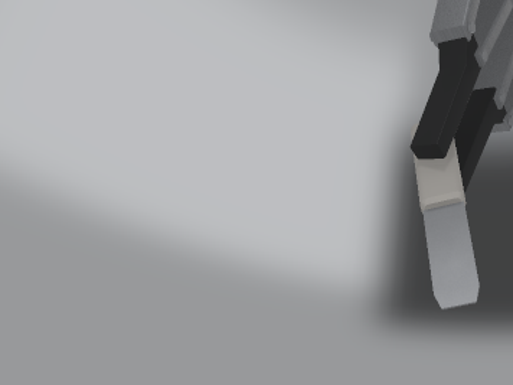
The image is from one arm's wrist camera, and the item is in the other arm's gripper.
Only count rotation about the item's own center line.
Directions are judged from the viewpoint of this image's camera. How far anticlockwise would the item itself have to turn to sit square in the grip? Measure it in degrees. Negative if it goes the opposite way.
16

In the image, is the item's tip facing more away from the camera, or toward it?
Toward
